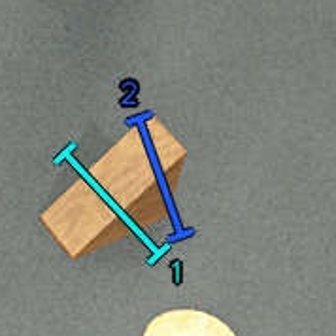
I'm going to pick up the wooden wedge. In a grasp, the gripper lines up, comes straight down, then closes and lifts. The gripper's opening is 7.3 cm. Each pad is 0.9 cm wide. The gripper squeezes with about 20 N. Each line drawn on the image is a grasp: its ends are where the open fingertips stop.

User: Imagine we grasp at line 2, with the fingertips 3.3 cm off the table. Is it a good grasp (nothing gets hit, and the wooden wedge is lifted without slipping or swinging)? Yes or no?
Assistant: Yes
